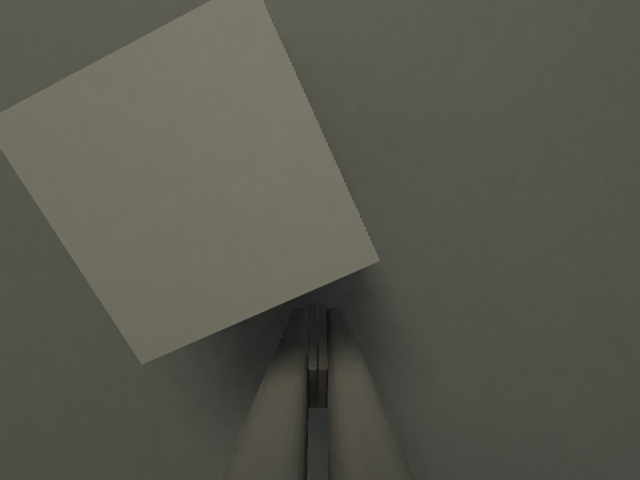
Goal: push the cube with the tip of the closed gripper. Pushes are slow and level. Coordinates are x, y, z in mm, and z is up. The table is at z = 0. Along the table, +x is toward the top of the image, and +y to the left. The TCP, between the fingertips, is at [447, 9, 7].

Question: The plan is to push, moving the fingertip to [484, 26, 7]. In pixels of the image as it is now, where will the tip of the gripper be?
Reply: [256, 199]

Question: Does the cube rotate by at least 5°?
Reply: No.

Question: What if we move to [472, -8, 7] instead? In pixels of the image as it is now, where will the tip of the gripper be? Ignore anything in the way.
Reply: [379, 243]

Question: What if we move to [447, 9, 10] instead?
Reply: [317, 329]

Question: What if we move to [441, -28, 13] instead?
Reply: [450, 352]
